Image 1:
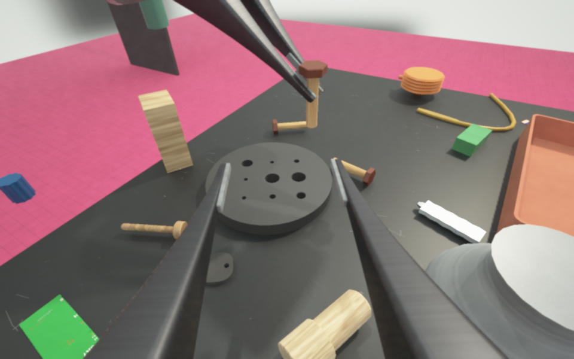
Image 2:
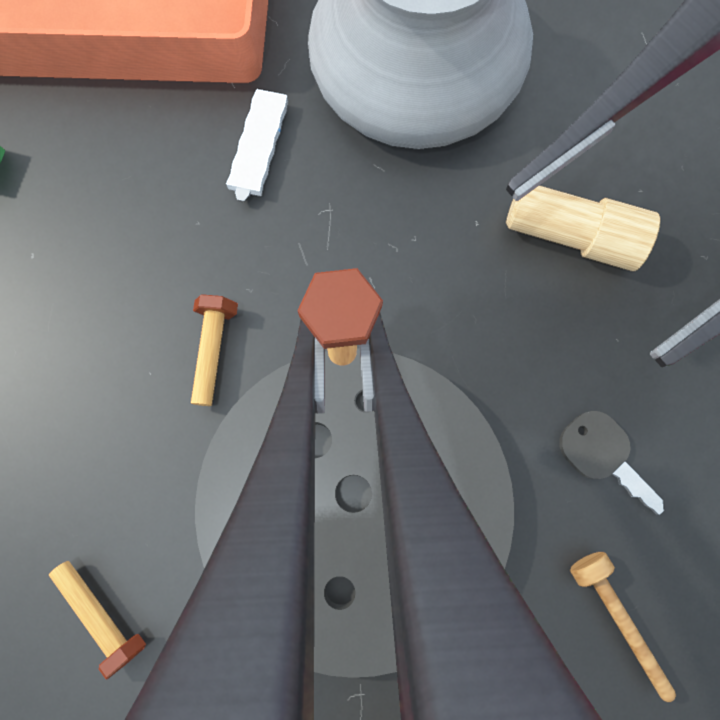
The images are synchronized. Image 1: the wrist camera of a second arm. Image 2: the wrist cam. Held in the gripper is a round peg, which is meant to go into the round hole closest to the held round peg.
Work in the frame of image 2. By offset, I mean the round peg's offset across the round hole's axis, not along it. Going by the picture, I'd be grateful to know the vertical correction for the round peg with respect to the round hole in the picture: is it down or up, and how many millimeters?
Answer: Down, 3.9 mm
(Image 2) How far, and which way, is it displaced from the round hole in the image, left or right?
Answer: 6.4 mm left
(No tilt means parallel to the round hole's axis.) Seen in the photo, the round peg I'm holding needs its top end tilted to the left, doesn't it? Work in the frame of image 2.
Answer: Yes
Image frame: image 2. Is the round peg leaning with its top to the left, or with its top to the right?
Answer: Top to the right
